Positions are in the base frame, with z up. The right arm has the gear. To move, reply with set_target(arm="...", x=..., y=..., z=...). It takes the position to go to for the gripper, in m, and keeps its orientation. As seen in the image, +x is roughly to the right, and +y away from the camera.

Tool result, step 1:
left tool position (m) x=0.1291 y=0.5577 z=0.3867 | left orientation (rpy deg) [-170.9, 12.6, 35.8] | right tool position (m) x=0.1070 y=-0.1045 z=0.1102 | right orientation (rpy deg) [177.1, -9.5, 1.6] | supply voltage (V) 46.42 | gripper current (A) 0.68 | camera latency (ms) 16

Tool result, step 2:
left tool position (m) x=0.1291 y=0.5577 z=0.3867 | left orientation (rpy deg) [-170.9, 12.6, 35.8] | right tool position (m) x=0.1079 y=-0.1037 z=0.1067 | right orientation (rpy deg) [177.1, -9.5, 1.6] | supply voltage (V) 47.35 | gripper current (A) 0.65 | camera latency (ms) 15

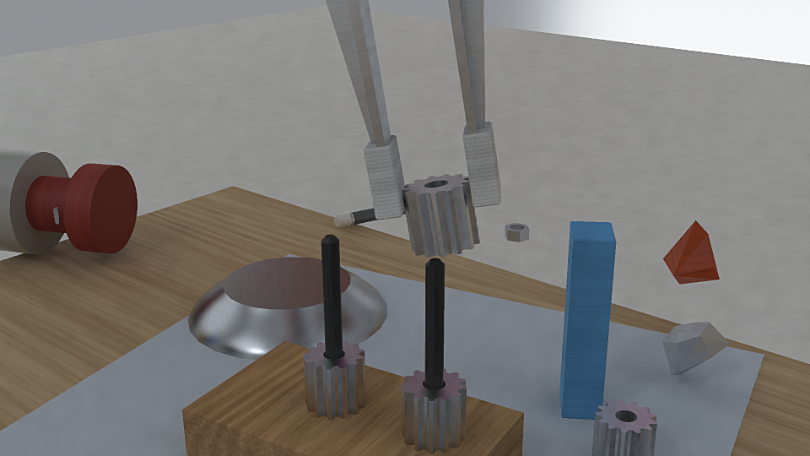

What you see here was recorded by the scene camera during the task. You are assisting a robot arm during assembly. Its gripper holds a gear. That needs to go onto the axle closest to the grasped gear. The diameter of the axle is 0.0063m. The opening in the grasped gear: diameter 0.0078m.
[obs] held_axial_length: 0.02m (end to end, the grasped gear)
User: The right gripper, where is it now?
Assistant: x=0.1079 y=-0.1037 z=0.1067
